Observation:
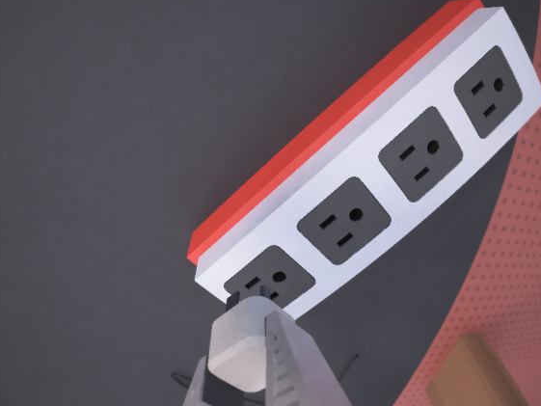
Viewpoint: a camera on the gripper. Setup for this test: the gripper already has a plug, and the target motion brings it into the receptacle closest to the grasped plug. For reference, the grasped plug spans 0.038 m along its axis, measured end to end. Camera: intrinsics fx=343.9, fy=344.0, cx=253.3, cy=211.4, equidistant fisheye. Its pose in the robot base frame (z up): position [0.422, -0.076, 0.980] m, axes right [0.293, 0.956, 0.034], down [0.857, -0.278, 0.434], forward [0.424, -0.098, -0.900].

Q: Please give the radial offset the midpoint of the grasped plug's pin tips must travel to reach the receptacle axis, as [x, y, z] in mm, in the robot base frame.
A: [9.9, 5.8, 0.0]
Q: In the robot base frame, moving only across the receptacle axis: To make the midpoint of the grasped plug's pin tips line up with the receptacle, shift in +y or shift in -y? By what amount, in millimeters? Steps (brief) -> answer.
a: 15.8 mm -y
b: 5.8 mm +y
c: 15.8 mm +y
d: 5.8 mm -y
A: Move right ≈ 7.8 mm, along [0.22, 0.98, 0.00]
Move away from the camera ≈ 8.4 mm, along [0.98, -0.22, 0.00]
y: 7.8 × 0.98 + 8.4 × -0.22 = 5.8 mm
Final answer: b
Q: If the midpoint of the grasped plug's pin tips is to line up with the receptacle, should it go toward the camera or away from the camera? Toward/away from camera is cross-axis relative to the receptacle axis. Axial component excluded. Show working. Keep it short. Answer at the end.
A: Tip at (253, 296), receptacle at (270, 284)
Gap along the axis ≈ 17.8 mm
Pushed straight in, it lands at (251, 271)
Its miss has a component of 14.7 px toward the camera
Scale that way ≈ 1.74 px/mm
Offset = 14.7 / 1.74 = 8.4 mm
Final answer: Away
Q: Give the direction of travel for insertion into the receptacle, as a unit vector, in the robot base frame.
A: [0.00, 0.00, -1.00]
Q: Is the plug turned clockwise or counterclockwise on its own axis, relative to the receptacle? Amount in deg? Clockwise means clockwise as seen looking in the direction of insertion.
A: 0 deg
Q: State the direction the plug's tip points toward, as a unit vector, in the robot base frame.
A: [-0.01, 0.03, -1.00]
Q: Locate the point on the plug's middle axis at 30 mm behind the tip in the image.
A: (253, 352)
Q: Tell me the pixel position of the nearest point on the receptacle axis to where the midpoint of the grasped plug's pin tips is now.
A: (273, 310)
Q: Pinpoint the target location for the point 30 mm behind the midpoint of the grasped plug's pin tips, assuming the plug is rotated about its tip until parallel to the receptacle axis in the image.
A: (255, 351)
